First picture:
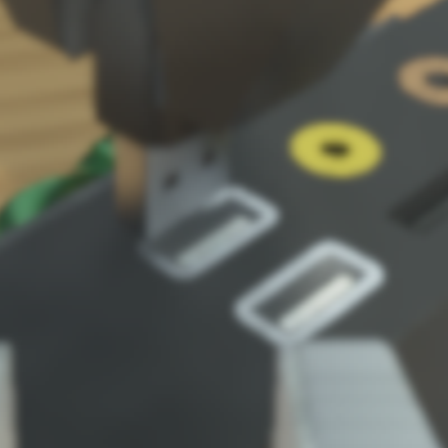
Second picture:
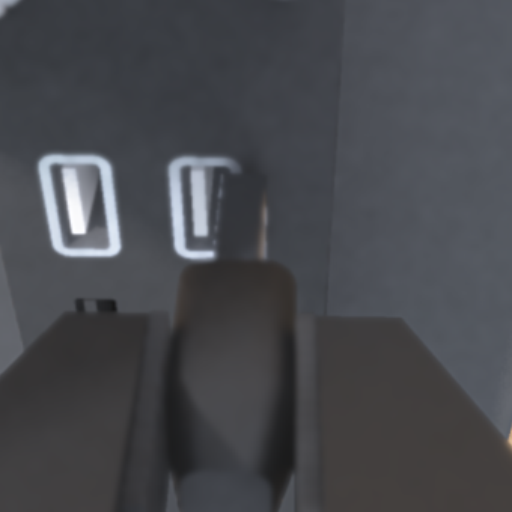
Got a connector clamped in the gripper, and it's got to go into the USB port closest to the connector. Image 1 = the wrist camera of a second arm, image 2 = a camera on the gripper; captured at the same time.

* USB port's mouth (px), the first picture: (208, 231)
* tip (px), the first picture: (173, 206)
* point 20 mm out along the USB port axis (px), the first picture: (213, 60)
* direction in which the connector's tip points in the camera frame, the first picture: [0.01, 0.83, 0.56]
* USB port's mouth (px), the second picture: (207, 209)
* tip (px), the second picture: (244, 215)
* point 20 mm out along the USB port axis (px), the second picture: (190, 380)
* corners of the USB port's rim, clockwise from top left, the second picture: (179, 164), (231, 165), (233, 251), (185, 250)
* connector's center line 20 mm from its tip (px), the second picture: (233, 388)
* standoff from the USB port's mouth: 2 mm
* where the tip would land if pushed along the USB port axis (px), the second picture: (245, 204)
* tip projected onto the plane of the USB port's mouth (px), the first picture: (173, 218)

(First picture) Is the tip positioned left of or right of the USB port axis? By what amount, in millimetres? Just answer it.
left, 4 mm

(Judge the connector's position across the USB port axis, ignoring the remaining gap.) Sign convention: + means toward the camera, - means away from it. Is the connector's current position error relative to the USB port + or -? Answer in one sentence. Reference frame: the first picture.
The error is -.

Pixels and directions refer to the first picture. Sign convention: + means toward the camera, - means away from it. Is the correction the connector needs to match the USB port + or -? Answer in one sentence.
The correction is +.

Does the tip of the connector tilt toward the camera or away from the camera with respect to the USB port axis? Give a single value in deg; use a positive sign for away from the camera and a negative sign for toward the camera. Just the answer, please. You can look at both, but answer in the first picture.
0.9
